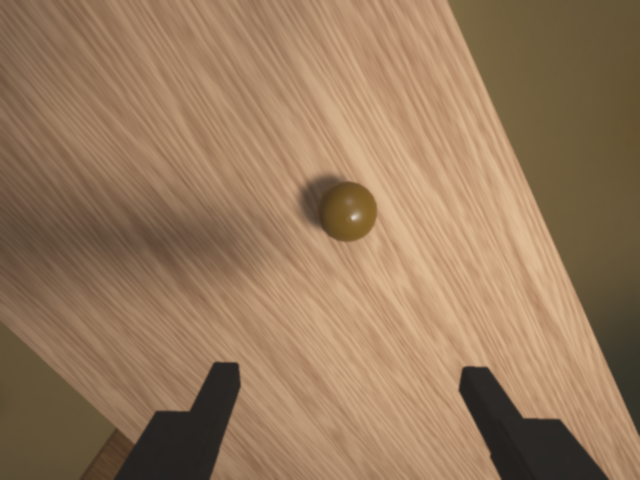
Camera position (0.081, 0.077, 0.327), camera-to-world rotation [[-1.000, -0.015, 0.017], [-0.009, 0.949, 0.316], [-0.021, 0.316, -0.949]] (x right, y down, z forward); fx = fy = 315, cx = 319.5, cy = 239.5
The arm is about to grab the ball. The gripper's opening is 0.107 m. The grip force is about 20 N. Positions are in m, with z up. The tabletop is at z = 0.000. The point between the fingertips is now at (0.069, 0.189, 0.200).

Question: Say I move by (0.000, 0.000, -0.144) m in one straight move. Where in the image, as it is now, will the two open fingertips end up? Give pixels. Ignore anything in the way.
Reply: (281, 262) and (396, 263)

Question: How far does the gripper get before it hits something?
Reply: All the way
